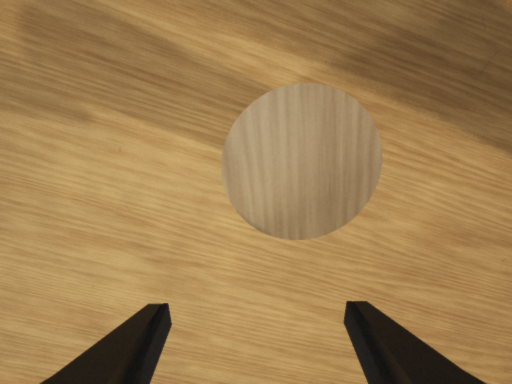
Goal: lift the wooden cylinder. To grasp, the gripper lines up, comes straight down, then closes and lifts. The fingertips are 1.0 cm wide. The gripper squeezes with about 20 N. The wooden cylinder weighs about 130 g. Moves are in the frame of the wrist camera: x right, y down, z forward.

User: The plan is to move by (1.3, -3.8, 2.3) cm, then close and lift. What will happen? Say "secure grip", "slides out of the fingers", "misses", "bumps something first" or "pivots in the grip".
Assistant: secure grip

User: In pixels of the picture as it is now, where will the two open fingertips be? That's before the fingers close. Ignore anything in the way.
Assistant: (219, 200) and (356, 198)

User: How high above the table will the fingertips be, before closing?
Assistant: 8.0 cm

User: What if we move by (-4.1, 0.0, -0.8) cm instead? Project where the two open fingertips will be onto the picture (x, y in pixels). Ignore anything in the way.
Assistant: (27, 326) and (219, 323)

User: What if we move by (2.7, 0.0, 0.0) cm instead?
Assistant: (250, 313) and (424, 311)

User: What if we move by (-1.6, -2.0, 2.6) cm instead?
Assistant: (155, 239) and (287, 237)
